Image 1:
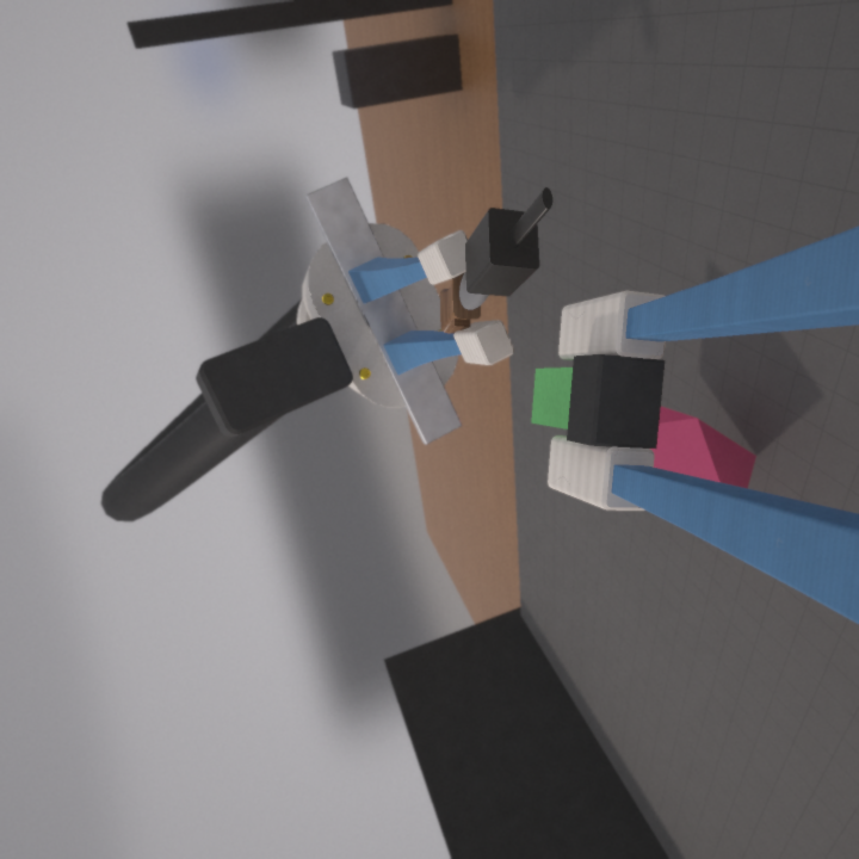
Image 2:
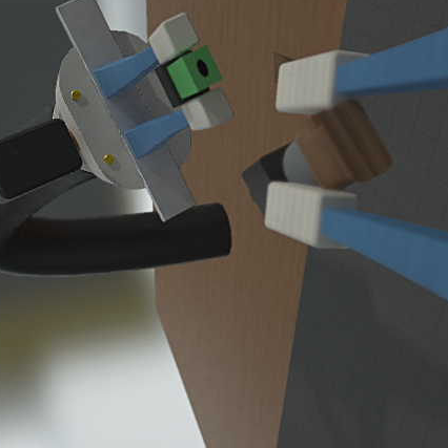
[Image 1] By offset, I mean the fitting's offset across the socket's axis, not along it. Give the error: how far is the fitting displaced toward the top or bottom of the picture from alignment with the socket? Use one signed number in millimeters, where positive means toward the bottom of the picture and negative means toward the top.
-34 mm

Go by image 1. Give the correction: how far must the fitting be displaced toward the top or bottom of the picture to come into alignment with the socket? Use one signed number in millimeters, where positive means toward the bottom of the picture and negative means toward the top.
+34 mm

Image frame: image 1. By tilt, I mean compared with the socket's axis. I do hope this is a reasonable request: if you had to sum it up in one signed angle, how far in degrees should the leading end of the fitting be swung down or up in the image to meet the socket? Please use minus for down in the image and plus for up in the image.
-13.5°

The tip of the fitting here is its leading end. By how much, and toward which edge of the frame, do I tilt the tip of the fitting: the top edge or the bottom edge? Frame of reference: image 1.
13.5° toward the bottom edge

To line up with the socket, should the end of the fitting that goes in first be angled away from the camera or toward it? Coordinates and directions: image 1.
toward

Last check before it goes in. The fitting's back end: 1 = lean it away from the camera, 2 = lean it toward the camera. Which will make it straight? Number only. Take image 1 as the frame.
1

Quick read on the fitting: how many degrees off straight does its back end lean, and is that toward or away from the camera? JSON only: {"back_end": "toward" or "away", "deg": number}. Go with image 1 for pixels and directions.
{"back_end": "toward", "deg": 5.4}
